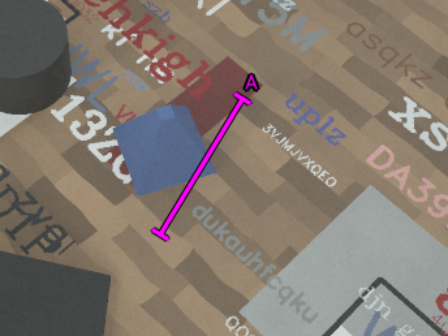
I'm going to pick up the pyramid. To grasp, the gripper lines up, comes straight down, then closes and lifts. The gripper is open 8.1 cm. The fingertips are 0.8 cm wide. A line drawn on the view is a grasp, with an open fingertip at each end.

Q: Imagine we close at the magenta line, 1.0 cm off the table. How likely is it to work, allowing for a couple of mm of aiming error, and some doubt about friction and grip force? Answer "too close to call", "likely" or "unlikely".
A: unlikely
